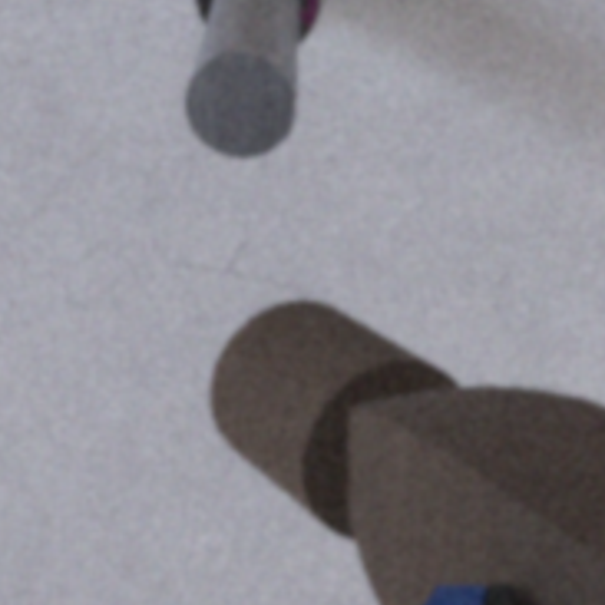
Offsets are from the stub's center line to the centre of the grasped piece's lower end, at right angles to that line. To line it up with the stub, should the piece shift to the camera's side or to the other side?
the camera's side
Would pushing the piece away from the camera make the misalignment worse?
Yes
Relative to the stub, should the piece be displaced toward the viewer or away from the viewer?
Toward the viewer
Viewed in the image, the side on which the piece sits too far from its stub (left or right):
Right
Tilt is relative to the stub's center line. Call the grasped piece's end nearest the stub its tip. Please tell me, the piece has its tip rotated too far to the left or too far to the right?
Too far to the left.
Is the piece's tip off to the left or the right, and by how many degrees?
The left, 25.8°
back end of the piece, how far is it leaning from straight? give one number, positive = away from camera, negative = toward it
-7.4°
